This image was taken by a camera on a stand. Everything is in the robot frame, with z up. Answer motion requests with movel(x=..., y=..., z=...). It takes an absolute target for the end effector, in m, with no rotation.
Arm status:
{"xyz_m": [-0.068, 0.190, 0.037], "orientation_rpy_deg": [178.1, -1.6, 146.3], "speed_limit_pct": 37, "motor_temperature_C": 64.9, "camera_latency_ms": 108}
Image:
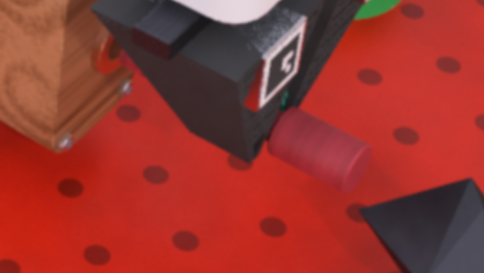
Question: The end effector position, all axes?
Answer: [-0.068, 0.190, 0.037]
